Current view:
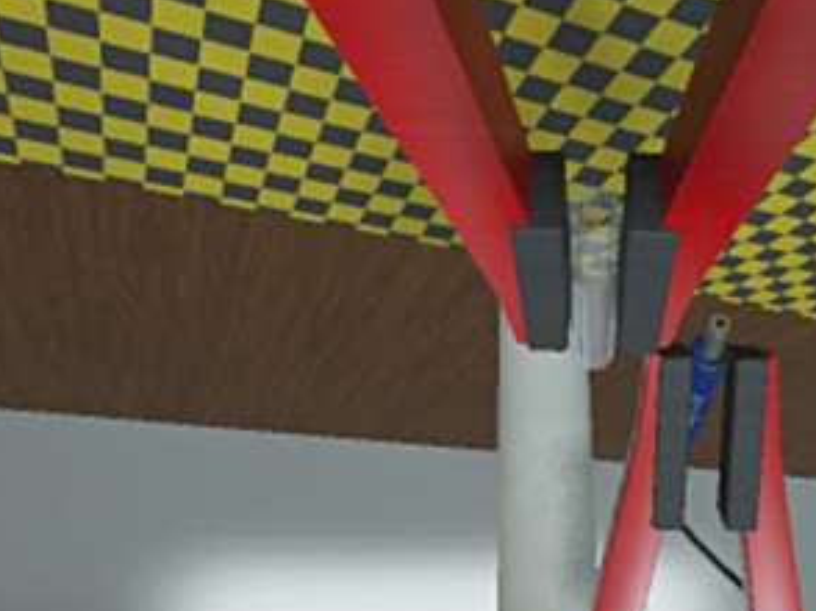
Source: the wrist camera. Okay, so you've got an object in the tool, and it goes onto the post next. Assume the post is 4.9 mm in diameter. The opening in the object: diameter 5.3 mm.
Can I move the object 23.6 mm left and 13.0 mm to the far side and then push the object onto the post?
No. That move goes the wrong way. Shift the object 23.6 mm right and 13.0 mm to the far side. Then guide it straight on.
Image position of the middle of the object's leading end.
x=592, y=351
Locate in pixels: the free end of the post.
x=720, y=322
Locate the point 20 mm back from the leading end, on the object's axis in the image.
x=593, y=304
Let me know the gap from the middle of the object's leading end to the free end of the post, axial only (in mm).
1.3
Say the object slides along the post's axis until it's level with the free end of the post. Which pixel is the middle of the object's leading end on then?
x=592, y=353
